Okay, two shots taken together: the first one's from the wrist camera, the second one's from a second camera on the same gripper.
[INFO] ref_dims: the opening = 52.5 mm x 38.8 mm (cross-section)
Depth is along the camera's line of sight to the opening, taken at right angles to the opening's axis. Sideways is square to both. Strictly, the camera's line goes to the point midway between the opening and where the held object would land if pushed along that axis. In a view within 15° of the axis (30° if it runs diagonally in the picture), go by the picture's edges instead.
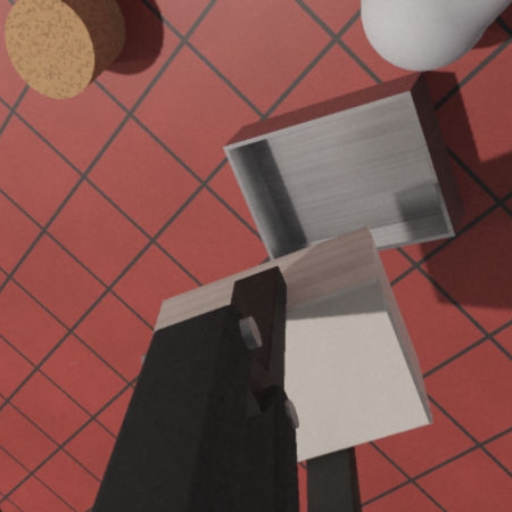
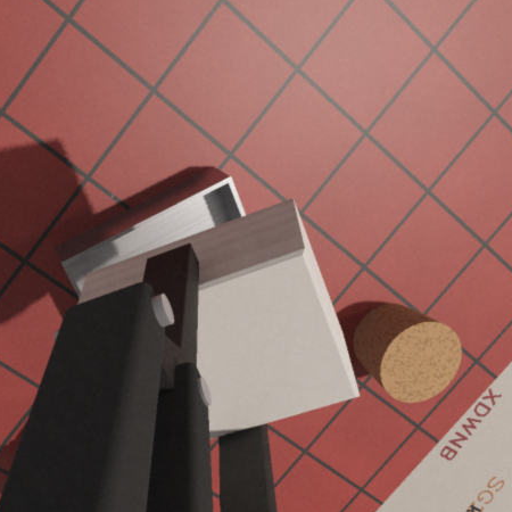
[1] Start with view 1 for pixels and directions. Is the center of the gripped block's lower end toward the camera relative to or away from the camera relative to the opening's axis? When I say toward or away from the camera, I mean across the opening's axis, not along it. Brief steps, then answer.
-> View 1: leading end at (290,328), opening at (335,190)
View 2: leading end at (214,301), opening at (172,279)
Let g be the gap along the axis, d the offset away from view 1's camera, and s the offset to the right in view 1
s ≈ 8.8 mm
In view 1 it looks 32.6 mm out along the axis: 0.5 g + 0.86 d - 0.03 s = 32.6
In view 2 it looks 10.6 mm out along the axis: 0.42 g - 0.4 d - 0.81 s = 10.6
Solving: g = 50.6 mm, d = 8.8 mm
Answer: away
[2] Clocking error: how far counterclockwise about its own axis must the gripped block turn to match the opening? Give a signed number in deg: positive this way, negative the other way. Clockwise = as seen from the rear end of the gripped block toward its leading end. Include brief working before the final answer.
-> Across its leading end, its midline runs from (198,359) to (390,294)
Matched to the opening, that would run from (198,359) to (390,295)
So it's rolled about 1° counterclockwise
Answer: -1
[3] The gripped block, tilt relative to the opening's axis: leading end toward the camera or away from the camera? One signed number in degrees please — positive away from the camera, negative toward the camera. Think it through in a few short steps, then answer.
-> Leading end at (290,328)
20 mm back along its center line: (290,371)
If it were straight, that would be at (262,377)
The difference has a component of 16.5 px toward the camera
At about 3.33 px/mm, that's 16.5 / 3.33 = 5.0 mm
Its rear end leans asin(5.0 / 20) = 14° that way, so its leading end points away from the camera
Answer: +14
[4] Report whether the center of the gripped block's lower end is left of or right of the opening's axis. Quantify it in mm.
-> right, 8.8 mm
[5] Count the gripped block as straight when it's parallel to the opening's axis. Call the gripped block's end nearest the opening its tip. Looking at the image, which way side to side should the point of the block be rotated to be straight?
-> Right
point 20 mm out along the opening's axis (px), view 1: (313,223)
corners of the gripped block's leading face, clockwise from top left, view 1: (168,300), (365,228), (413,355), (226,414)
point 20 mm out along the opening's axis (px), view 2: (192,302)
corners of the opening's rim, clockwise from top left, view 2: (66,264), (228,182), (271,293), (120,370)
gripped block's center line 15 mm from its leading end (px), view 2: (215,333)
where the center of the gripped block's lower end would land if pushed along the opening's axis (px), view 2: (159,242)
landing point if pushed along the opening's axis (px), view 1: (348,230)
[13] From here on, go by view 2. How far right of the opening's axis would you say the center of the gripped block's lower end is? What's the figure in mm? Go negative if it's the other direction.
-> -4.5
